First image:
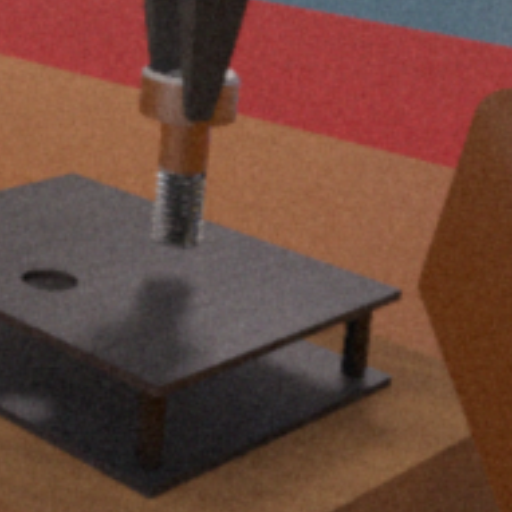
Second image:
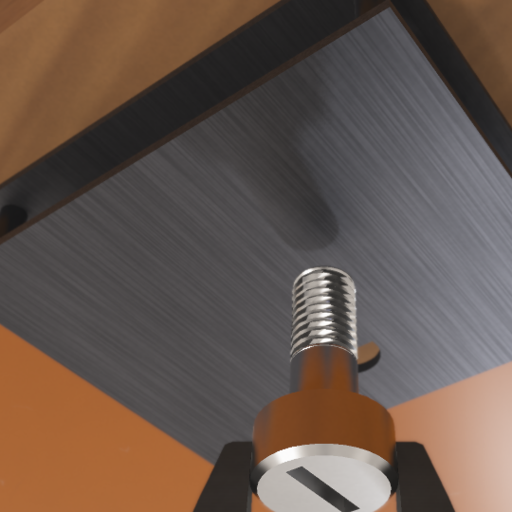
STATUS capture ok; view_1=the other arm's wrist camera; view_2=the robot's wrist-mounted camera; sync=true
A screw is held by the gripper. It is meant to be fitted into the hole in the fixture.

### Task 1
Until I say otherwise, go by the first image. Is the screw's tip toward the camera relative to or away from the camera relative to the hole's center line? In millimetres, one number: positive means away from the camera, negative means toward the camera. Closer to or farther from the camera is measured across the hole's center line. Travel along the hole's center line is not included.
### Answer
+11.5
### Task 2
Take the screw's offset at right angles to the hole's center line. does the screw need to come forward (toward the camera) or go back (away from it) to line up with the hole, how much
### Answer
forward, 11.5 mm
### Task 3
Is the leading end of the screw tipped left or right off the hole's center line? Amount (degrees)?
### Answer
0 deg
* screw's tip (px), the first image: (176, 240)
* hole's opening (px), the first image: (49, 279)
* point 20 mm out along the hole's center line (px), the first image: (56, 182)
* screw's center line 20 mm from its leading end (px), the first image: (184, 144)
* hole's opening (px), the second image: (349, 355)
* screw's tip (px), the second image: (324, 285)
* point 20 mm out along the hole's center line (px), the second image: (352, 450)
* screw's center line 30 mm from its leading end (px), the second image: (324, 454)
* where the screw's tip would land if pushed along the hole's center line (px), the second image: (324, 255)
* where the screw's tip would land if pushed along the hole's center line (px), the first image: (173, 271)
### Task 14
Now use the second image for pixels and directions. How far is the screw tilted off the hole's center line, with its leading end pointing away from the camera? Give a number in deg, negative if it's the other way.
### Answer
0
